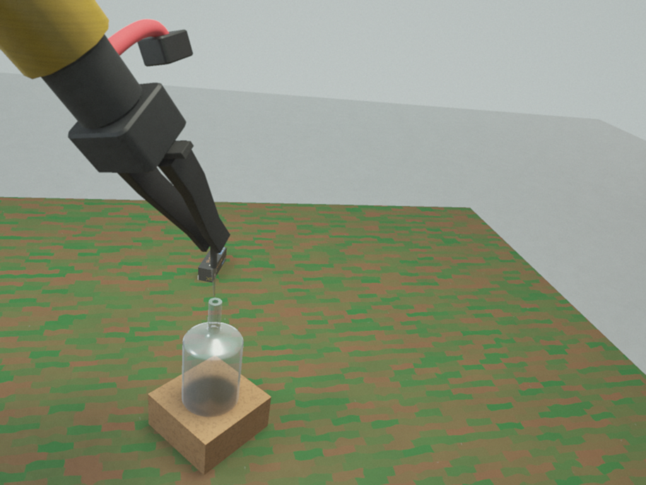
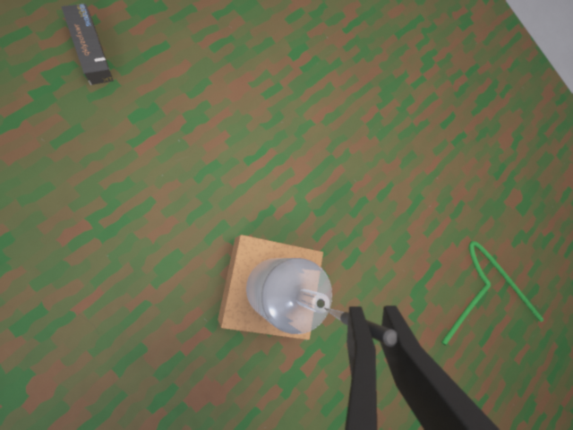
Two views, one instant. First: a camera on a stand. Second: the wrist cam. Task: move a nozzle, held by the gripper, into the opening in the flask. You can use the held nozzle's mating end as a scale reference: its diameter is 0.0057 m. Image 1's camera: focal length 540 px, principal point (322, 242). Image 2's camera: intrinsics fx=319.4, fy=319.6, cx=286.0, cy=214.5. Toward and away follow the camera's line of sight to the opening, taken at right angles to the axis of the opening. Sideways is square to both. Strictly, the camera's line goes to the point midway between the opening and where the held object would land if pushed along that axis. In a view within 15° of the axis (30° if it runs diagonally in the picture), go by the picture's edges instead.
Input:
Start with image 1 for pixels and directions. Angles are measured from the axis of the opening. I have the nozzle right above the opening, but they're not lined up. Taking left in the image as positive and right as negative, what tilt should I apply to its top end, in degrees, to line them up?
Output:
-2.9°

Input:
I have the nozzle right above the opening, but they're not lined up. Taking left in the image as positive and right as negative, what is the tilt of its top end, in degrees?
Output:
2.9°

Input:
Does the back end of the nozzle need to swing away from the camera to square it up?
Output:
No

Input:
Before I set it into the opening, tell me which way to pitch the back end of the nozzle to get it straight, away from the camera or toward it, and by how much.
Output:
Toward the camera by 2.1°
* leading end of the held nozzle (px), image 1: (214, 297)
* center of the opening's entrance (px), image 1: (215, 301)
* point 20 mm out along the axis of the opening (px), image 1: (216, 284)
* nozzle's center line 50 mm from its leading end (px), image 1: (213, 252)
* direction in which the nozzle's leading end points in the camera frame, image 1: [-0.08, 0.89, 0.45]
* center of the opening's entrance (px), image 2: (320, 303)
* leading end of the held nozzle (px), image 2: (324, 308)
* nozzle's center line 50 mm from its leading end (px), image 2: (357, 323)
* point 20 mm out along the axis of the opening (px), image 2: (333, 307)
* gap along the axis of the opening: 6.4 mm
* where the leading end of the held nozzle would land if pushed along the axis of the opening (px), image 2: (321, 307)
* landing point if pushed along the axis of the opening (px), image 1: (213, 302)
